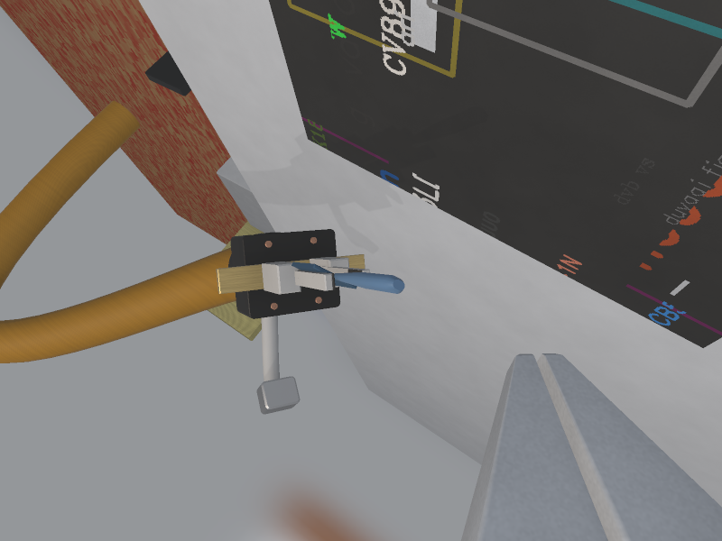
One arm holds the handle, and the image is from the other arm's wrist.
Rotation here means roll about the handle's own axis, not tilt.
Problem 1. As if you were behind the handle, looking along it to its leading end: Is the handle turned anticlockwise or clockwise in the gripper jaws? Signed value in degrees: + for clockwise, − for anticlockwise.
-30
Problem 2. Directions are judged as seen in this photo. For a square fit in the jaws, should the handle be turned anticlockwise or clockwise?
anticlockwise
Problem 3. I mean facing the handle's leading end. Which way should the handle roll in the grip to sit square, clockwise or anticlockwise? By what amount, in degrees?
anticlockwise, 30°
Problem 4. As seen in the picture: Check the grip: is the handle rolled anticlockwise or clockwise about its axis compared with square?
clockwise
